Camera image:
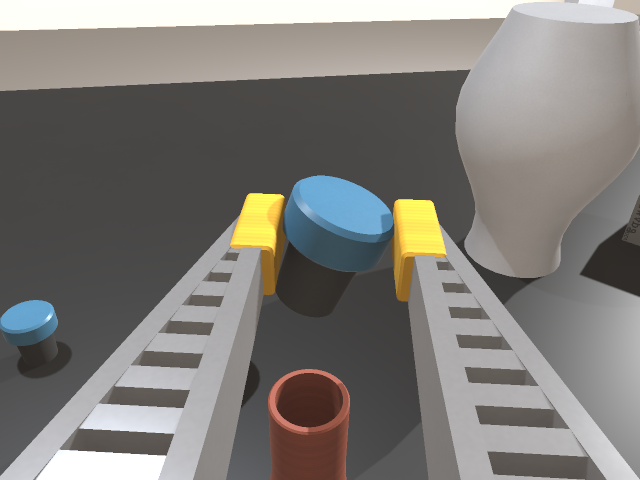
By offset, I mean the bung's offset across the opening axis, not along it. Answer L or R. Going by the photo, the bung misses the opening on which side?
L
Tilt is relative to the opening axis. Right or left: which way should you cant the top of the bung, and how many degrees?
Left, 19 degrees
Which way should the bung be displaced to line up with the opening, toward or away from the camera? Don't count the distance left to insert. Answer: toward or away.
toward
